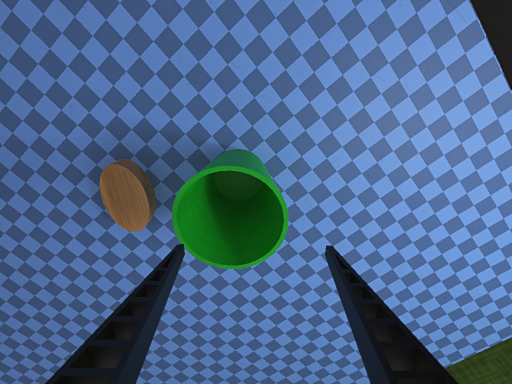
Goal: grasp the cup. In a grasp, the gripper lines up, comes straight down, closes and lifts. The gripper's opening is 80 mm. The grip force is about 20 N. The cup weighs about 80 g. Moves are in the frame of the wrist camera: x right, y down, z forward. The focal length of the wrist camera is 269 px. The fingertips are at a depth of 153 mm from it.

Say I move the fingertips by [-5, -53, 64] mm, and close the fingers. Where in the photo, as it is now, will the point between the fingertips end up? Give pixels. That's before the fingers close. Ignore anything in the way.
[249, 167]

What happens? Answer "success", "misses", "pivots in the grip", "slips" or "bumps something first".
bumps something first
